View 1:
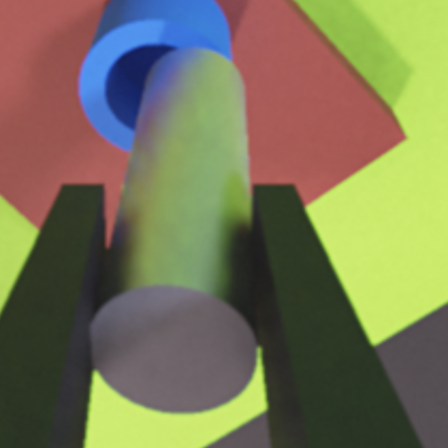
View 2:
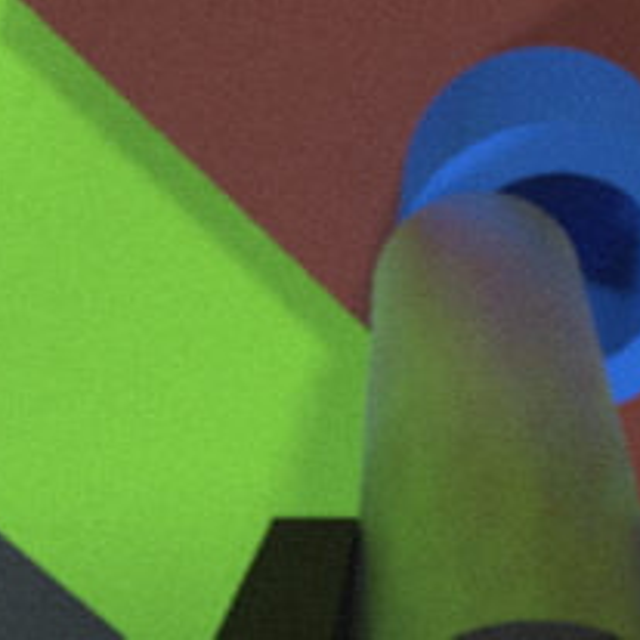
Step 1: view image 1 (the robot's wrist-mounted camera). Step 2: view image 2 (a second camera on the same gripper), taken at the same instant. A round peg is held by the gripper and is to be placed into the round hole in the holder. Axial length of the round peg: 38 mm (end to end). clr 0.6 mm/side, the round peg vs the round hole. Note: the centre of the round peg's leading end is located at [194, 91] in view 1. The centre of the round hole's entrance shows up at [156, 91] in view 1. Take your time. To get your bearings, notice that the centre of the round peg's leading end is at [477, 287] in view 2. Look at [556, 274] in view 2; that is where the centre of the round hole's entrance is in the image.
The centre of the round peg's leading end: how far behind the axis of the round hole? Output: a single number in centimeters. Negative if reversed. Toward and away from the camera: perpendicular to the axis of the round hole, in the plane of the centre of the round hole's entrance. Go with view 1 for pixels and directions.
-0.1

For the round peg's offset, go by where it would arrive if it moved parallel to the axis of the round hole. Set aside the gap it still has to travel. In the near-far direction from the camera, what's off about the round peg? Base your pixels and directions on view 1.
It's too near the camera.

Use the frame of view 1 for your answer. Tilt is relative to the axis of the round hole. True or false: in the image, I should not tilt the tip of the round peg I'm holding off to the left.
False

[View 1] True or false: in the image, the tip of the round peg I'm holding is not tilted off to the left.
True
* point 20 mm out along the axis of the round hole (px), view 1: [144, 190]
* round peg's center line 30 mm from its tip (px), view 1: [179, 270]
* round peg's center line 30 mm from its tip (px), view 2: [509, 618]
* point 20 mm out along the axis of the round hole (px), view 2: [582, 460]
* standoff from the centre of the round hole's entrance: 0.1 cm
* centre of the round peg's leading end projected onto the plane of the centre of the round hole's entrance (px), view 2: [477, 282]
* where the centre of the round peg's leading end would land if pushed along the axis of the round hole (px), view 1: [194, 88]
